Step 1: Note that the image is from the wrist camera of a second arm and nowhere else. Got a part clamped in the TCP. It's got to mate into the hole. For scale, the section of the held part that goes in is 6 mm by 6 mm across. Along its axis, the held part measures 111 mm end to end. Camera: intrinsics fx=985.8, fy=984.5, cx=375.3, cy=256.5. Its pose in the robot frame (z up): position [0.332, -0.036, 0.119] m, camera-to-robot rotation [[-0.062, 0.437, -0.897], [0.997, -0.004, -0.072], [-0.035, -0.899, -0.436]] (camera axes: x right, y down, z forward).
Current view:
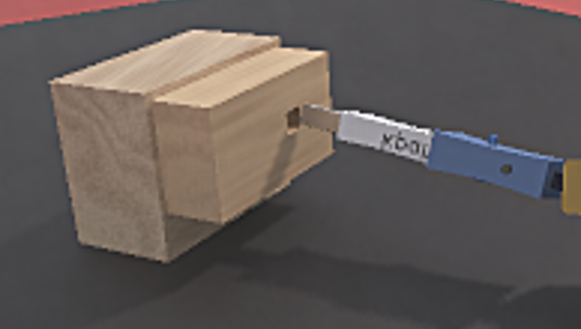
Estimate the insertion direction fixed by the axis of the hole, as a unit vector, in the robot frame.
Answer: [-0.41, -0.91, 0.00]
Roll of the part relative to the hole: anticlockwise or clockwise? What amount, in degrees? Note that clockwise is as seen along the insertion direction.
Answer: Can't tell exactly from this view: somewhere between 60 degrees clockwise and 4 degrees anticlockwise. I'd look again from closer, or from another side.
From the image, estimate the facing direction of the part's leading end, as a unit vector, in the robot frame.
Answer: [-0.49, -0.87, 0.08]
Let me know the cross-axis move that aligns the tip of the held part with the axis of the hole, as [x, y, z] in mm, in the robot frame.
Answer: [3.6, -1.6, -1.0]
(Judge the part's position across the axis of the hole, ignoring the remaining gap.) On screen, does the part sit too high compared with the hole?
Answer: Yes
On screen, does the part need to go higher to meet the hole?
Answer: No
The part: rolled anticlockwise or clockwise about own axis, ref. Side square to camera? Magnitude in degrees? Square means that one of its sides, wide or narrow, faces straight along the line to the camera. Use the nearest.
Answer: Hard to tell from this view: somewhere between 50 degrees clockwise and 14 degrees anticlockwise. I'd look again from closer, or from another side.
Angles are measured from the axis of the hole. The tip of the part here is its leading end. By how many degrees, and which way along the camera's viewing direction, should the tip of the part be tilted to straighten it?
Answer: 3° toward the camera
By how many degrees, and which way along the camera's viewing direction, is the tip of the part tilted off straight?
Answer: 3° away from the camera
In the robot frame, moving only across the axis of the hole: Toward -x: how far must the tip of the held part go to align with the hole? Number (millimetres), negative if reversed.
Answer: -3.6
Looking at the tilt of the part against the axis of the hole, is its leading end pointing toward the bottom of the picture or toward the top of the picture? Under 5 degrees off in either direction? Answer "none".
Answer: Up
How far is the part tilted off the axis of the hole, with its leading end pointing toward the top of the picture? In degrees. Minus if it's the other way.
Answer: 6
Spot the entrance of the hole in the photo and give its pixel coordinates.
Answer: [293, 120]
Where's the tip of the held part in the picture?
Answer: [306, 114]
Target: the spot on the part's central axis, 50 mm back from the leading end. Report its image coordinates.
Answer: [456, 153]
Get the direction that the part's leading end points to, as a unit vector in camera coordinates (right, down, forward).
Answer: [-0.84, -0.28, 0.47]
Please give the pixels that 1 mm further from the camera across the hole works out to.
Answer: 1.8
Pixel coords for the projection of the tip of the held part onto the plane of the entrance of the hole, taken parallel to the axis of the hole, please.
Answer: [300, 113]
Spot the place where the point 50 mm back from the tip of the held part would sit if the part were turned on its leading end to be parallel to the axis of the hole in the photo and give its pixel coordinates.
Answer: [464, 134]
